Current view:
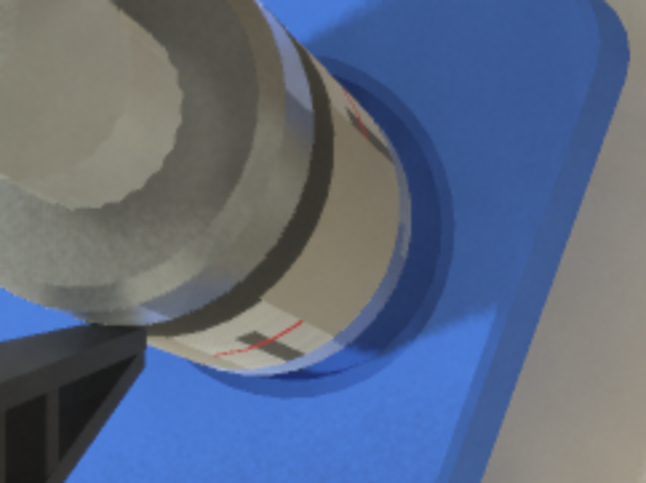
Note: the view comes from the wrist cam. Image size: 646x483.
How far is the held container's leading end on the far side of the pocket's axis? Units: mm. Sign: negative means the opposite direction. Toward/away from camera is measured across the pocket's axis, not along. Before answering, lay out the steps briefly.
Leading end at x=265, y=226, pocket at x=280, y=224
Gap along the axis ≈ 4.2 mm
Pushed straight in, it lands at x=275, y=224
Its miss has a component of 4.2 px away from the camera
Scale that way ≈ 7.57 px/mm
Offset = 4.2 / 7.57 = 0.6 mm
=> 0.6

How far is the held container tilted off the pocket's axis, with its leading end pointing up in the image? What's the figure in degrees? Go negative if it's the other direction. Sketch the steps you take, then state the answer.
Leading end at x=265, y=226
50 mm back along its center line: x=111, y=126
If it were straight, that would be at x=108, y=252
The difference has a component of 124.0 px up in the image
At about 10.28 px/mm, that's 124.0 / 10.28 = 12.1 mm
Its back end leans asin(12.1 / 50) = 14° that way, so its leading end points down in the image
=> -14
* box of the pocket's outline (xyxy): [134, 67, 437, 382]
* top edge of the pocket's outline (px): x=252, y=69
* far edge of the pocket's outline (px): x=136, y=248
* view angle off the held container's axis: 21°
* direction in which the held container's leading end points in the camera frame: [0.39, 0.24, 0.89]
